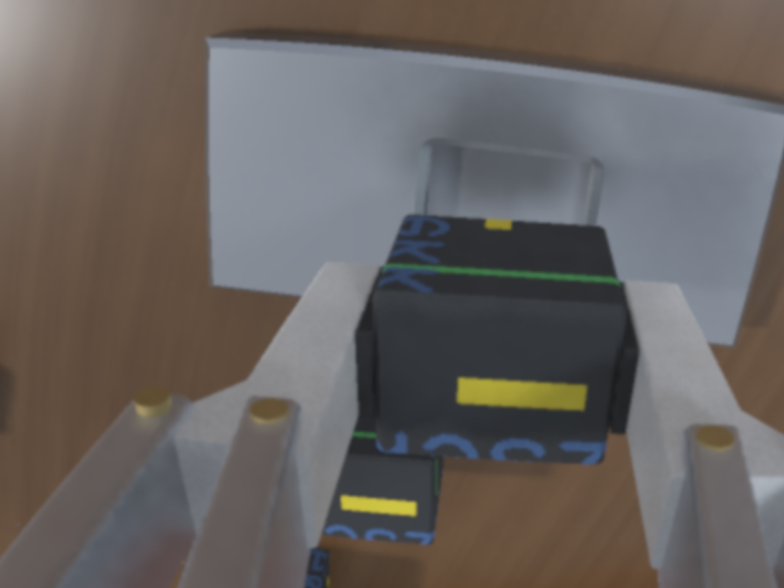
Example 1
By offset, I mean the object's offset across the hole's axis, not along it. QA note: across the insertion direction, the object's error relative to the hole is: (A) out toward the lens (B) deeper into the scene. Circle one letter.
B
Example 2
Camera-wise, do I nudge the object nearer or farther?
nearer
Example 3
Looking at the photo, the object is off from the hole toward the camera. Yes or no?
No
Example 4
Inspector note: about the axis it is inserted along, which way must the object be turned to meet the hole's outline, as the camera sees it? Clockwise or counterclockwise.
clockwise
